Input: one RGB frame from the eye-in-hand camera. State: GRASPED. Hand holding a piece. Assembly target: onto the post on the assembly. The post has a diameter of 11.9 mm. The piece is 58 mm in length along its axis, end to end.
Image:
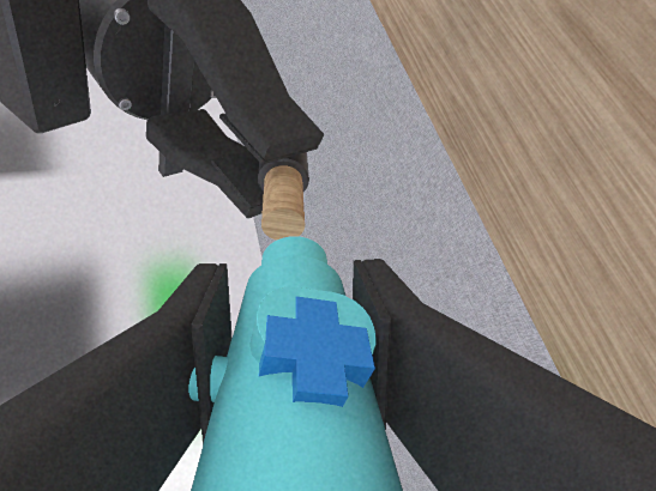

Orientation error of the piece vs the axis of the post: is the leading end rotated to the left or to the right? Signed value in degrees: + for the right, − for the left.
+1

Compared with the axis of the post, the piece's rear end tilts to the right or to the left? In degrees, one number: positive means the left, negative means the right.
+1

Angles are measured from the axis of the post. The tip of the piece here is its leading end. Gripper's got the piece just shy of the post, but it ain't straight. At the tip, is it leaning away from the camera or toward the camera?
Away

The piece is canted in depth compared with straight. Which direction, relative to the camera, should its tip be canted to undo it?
Toward the camera
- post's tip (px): (283, 225)
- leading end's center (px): (294, 260)
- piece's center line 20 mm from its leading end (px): (295, 329)
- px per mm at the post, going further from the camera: 2.7

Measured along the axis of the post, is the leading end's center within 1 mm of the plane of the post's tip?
no
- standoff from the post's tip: 13 mm
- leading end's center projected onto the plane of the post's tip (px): (293, 225)
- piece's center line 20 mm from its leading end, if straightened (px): (296, 334)
